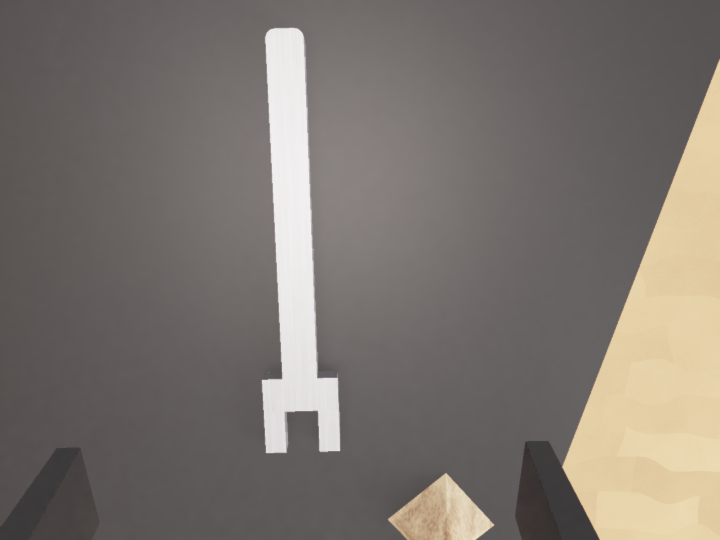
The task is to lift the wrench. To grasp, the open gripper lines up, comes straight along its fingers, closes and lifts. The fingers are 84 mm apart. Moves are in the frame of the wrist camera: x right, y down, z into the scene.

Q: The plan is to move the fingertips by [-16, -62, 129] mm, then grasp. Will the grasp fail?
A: Yes
